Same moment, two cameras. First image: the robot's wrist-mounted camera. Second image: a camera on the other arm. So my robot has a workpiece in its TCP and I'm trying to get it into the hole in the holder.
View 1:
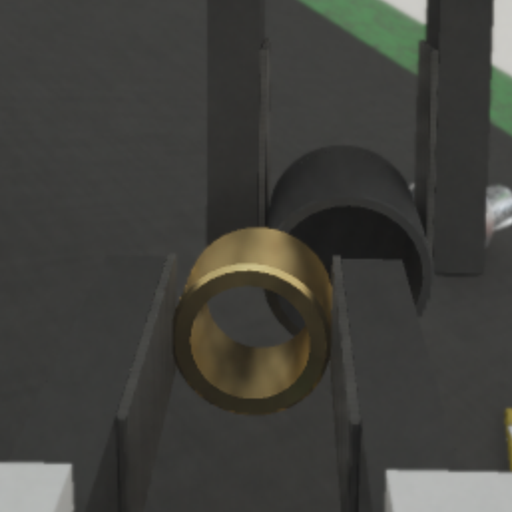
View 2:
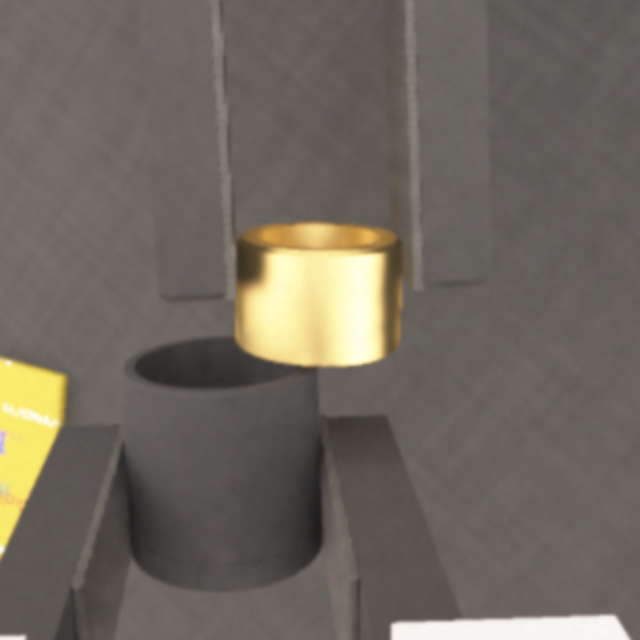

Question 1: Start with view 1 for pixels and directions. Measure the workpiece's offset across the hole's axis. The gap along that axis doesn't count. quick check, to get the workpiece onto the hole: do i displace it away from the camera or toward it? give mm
toward the camera, 2.7 mm
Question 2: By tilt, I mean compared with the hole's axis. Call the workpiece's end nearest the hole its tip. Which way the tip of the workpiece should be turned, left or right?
It should be turned to the left.
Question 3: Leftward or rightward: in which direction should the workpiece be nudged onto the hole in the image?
Rightward
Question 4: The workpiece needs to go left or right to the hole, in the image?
Right
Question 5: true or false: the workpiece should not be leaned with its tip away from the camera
true
